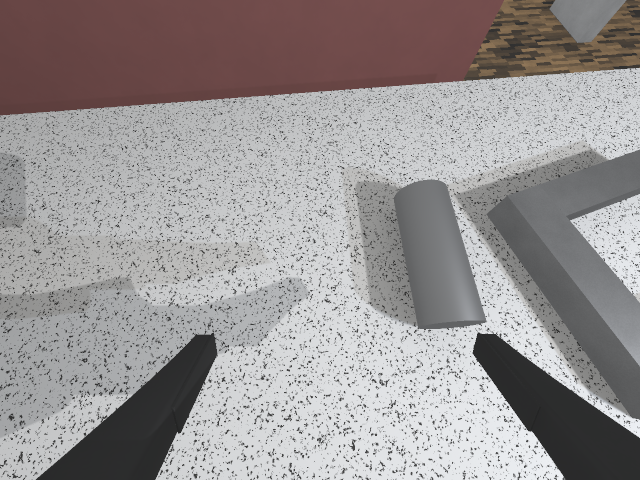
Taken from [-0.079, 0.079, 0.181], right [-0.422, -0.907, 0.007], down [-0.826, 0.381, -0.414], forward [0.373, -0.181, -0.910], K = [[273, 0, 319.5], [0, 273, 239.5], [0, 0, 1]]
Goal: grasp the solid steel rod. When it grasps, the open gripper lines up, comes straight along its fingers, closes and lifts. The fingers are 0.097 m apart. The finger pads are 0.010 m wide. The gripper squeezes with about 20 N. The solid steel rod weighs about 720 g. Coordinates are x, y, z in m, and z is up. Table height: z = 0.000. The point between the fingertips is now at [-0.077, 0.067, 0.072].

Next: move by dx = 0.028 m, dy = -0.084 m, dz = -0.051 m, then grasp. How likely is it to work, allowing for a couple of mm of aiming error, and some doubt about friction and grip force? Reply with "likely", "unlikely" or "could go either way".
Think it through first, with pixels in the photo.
Open fingertips: [359, 246] and [511, 246]
Their height above the table: 0.022 m
Way in: clear.
The fingers overlap it by 0.026 m from their tips.
Width at the pads: 0.036 m
Once gripped, the pads press on it about 5° from head-on.
Weight: about 720 g
Center of mass: [433, 253]
The pads can hold that.
Answer: likely
